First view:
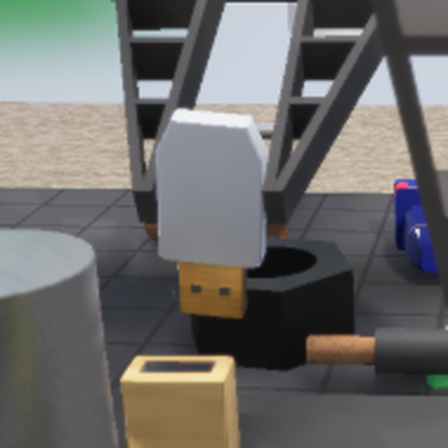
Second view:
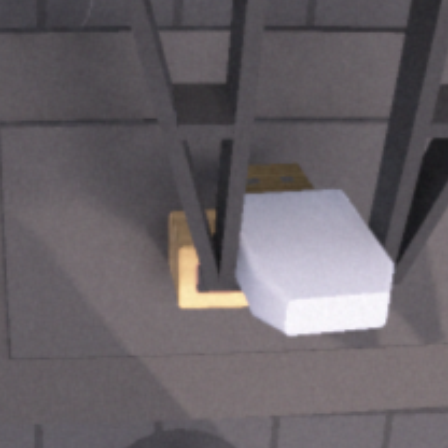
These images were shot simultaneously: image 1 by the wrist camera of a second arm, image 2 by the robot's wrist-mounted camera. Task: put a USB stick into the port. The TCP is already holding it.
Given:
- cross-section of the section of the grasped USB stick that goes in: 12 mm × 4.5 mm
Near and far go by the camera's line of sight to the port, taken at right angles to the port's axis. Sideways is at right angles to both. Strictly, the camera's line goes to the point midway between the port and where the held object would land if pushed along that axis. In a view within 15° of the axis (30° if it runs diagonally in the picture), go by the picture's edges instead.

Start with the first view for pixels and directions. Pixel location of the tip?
(213, 310)

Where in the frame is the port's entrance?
(178, 367)

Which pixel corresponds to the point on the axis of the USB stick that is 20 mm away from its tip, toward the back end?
(212, 216)

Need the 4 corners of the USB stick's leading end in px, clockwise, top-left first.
(184, 301), (246, 307), (242, 319), (179, 313)

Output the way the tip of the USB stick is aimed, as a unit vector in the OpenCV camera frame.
[-0.08, 0.85, 0.52]

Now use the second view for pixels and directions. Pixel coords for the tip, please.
(259, 177)

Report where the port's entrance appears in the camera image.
(234, 277)

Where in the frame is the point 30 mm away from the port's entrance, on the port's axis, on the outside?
(264, 356)

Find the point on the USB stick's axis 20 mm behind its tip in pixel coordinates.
(295, 239)

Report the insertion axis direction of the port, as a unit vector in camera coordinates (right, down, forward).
[-0.10, -0.31, 0.95]

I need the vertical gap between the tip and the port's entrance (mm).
4

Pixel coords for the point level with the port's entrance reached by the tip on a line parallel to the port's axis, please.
(255, 170)

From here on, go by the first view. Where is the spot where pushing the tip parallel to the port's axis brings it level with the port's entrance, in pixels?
(214, 329)

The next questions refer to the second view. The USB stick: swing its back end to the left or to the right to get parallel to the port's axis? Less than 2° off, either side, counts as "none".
none

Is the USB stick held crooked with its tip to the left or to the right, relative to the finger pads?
Left

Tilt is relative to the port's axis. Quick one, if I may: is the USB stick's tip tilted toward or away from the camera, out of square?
Toward

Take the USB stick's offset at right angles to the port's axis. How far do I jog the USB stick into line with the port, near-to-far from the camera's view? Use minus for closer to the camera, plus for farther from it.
+15 mm

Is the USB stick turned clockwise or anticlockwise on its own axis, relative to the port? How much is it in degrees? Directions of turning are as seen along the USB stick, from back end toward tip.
0°

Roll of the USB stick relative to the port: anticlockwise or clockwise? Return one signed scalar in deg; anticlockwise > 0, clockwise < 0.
0

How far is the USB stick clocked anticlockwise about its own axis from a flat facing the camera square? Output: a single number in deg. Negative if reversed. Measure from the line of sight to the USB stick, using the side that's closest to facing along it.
-30

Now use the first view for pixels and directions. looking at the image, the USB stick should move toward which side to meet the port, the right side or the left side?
the left side

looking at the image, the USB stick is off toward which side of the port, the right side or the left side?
the right side

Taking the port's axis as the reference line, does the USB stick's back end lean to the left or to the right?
Right
